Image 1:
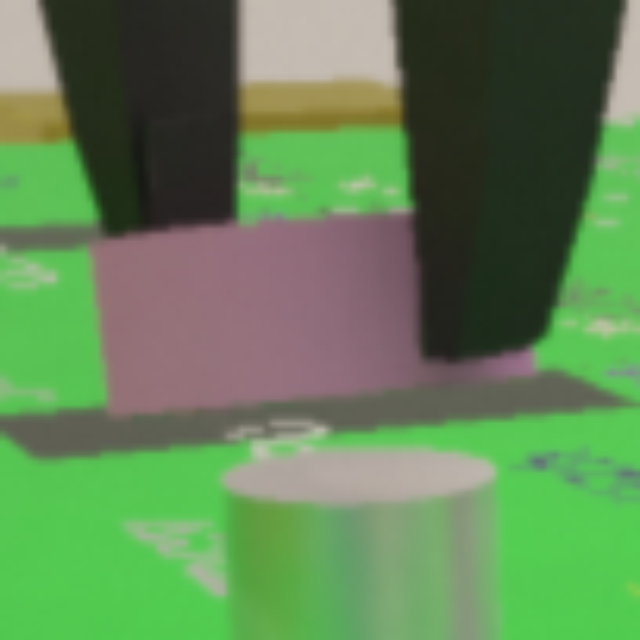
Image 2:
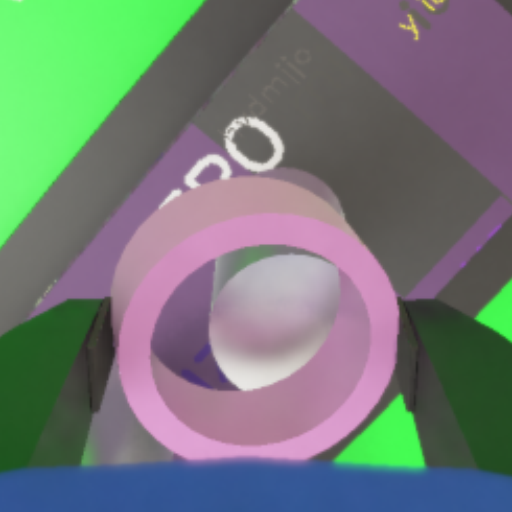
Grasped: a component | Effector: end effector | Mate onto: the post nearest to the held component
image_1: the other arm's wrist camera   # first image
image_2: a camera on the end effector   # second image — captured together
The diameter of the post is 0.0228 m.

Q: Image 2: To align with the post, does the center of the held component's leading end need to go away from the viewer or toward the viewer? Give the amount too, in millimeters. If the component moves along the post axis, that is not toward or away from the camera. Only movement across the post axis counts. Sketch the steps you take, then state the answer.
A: Image 2: leading end at (241, 301), post at (290, 331)
Image 1: leading end at (326, 399), post at (359, 474)
Let g be the gap along the axis, d the offset away from image 2's camera, and s the offset to the right in image 2
s ≈ -6.5 mm
In image 2 it looks -4.4 mm out along the axis: 0.4 g + 0.92 d + 0.05 s = -4.4
In image 1 it looks 6.2 mm out along the axis: 0.98 g + 0.13 d + 0.16 s = 6.2
Solving: g = 8.5 mm, d = -8.1 mm
Final answer: 8.1 mm away

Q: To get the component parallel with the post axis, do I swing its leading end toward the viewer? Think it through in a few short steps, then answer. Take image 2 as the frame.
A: If it were straight, the component would be seen about 22° from end-on
It's seen about 26° from end-on
Its back end leans 26 - 22 = 4° away from the viewer, so its leading end points toward the viewer
Final answer: No

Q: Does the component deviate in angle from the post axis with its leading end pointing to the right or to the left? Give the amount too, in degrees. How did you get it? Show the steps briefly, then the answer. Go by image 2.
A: Leading end at (241, 301)
10 mm back along its center line: (255, 334)
If it were straight, that would be at (240, 331)
The difference has a component of 15.7 px to the right
At about 8.27 px/mm, that's 15.7 / 8.27 = 1.9 mm
Its back end leans asin(1.9 / 10) = 11° that way, so its leading end points to the left
Final answer: 11 degrees left

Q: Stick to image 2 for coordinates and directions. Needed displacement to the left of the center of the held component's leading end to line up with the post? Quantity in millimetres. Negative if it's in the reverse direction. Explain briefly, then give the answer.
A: Leading end at (241, 301), post at (290, 331)
Gap along the axis ≈ 8.5 mm
Pushed straight on, it lands at (241, 278)
Its miss has a component of 47.3 px to the left
Scale that way ≈ 7.23 px/mm
Offset = 47.3 / 7.23 = 6.5 mm
Final answer: -6.5
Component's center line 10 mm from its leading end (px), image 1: (312, 277)
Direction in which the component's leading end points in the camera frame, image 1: [0.10, 0.99, 0.07]
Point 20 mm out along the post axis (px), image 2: (295, 395)
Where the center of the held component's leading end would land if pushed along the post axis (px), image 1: (330, 501)
